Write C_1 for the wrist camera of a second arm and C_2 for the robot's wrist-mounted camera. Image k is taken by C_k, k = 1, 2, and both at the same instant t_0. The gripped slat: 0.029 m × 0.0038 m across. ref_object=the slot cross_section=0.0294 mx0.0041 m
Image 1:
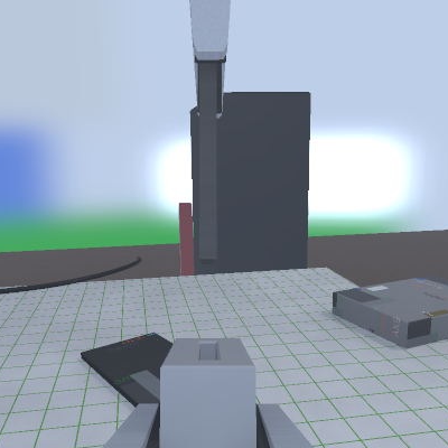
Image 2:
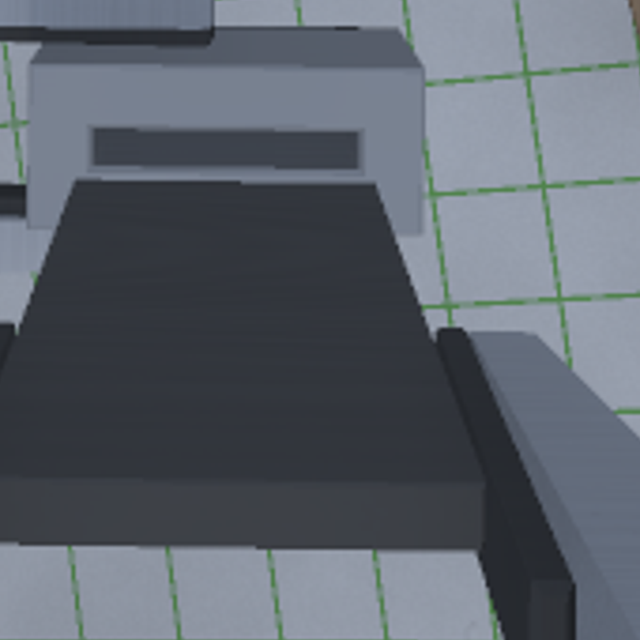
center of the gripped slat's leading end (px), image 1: (208, 262)
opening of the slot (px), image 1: (208, 349)
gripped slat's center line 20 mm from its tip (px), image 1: (208, 180)
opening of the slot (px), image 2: (225, 150)
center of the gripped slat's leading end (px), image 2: (224, 200)
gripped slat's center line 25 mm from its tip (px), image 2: (224, 282)
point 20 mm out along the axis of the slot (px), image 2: (224, 198)
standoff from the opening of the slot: 20.8 mm
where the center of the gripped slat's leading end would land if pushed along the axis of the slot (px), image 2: (225, 150)
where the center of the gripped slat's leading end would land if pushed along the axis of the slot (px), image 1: (208, 349)
